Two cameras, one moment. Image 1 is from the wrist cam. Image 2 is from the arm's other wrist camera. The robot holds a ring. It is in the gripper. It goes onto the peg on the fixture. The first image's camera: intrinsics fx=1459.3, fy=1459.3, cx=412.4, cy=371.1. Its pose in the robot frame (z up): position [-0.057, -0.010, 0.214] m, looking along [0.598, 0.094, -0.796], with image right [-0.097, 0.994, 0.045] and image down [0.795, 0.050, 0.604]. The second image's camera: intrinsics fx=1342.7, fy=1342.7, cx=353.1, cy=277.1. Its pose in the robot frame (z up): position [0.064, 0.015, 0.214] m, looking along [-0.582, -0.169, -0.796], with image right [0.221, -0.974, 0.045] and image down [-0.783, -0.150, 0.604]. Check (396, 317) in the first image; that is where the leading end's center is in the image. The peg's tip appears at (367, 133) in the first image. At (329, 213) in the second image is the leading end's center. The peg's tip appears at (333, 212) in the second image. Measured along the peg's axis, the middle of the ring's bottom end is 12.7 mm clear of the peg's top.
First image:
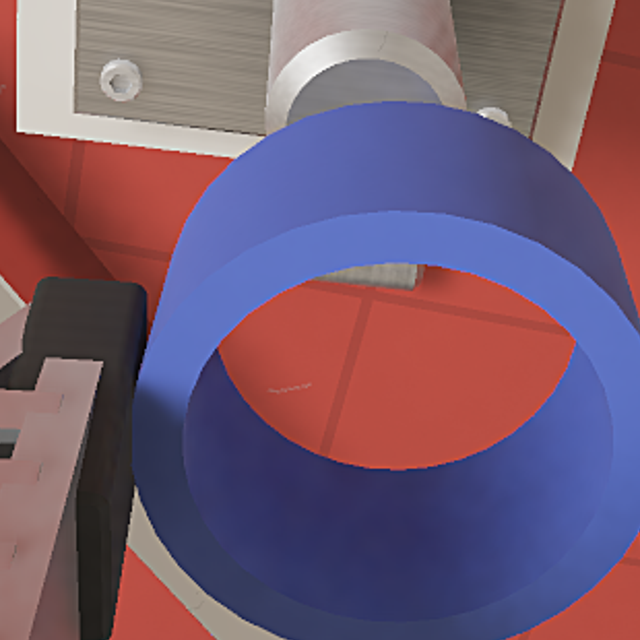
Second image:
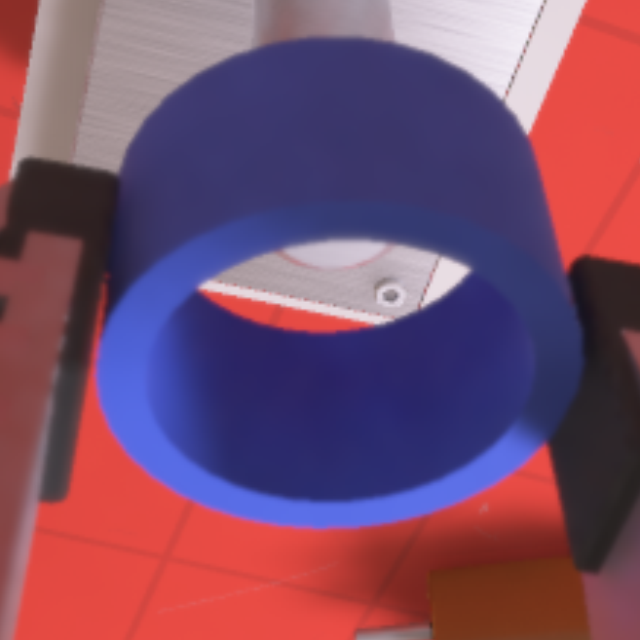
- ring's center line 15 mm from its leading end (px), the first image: (398, 427)
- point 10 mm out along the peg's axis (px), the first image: (369, 199)
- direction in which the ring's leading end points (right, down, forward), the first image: [-0.02, -0.51, 0.86]
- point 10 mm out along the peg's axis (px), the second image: (337, 278)
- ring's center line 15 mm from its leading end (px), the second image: (338, 350)
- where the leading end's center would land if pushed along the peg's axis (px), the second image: (324, 130)
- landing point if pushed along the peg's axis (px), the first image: (390, 227)
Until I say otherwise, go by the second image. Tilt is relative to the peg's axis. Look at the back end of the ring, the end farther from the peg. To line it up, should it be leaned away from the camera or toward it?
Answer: Toward it
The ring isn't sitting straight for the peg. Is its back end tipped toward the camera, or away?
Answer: Away
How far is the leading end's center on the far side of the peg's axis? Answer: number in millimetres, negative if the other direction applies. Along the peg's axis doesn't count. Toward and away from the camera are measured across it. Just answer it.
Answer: -8.7
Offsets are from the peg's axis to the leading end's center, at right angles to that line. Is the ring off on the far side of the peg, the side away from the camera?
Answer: No
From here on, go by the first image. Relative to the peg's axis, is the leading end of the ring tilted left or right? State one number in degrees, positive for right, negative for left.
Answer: 1.4
